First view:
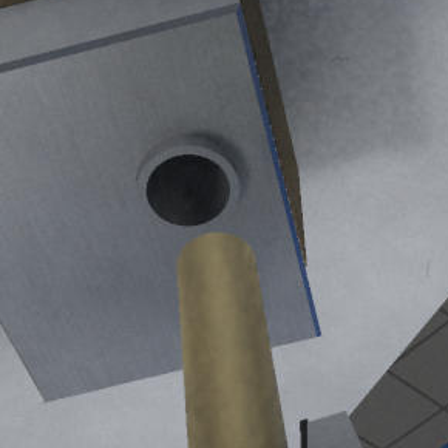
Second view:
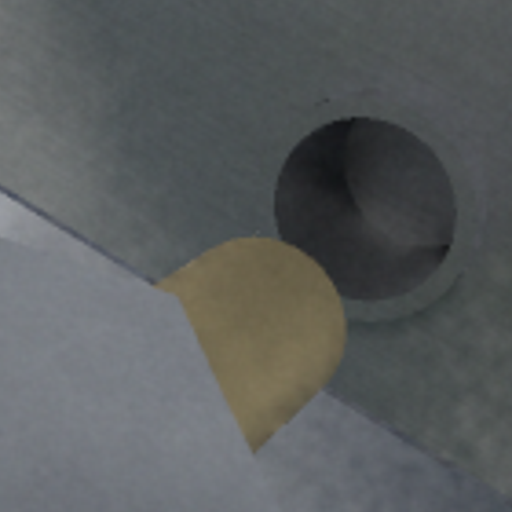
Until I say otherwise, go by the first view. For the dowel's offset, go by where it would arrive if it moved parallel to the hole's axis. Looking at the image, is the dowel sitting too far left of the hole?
No
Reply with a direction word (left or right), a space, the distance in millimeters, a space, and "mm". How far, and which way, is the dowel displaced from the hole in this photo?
right 3.8 mm
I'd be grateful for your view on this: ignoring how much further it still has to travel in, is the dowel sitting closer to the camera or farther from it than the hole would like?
closer
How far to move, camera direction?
1.5 mm away from the camera.
